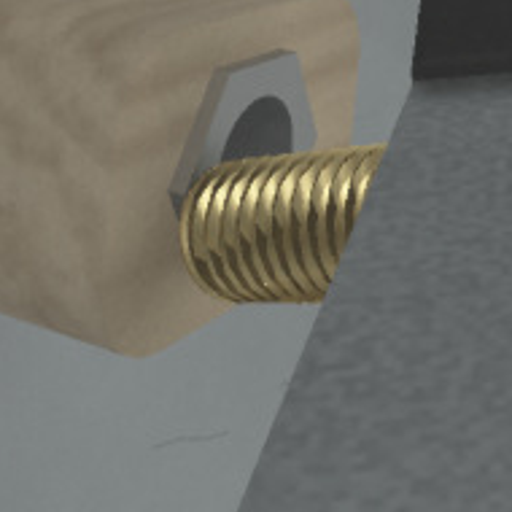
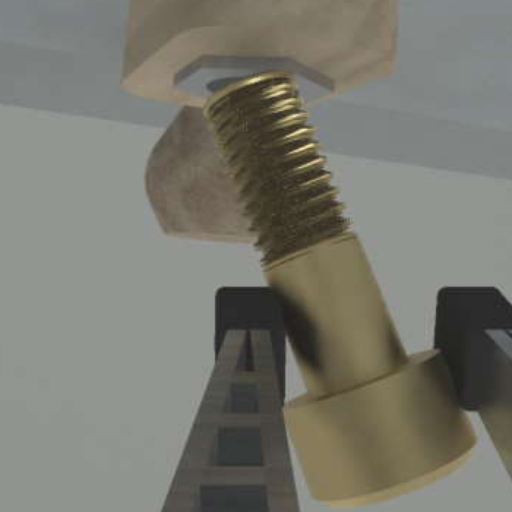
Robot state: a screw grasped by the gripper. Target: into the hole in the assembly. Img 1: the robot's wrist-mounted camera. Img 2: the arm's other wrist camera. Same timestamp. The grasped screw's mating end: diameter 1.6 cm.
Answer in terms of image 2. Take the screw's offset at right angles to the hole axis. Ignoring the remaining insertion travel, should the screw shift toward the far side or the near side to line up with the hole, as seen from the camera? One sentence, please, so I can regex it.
It should shift toward the far side.
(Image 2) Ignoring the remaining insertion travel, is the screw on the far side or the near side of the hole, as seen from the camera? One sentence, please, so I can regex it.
It is on the near side.
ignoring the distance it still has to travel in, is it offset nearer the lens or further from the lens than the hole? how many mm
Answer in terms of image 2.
nearer the lens, 10.3 mm
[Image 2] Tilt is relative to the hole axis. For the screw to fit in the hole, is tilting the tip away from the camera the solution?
No
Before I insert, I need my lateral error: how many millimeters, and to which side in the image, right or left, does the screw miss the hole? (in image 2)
0.9 mm, left
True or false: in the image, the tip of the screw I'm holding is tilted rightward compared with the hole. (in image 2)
False
